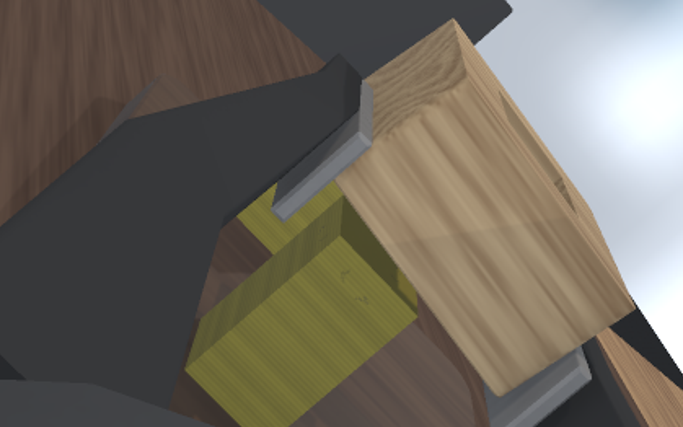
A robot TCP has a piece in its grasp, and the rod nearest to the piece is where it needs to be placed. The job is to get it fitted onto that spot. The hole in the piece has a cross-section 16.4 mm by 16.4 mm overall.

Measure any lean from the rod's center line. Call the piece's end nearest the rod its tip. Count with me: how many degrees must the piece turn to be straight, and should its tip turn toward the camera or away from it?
1.6 degrees, away from the camera.
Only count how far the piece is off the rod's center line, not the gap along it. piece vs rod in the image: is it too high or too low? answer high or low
low
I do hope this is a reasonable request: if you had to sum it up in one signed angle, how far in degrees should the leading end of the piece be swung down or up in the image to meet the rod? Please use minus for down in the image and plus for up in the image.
-6.4°
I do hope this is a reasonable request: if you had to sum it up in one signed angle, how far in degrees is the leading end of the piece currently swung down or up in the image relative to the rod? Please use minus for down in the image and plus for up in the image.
+6.4°
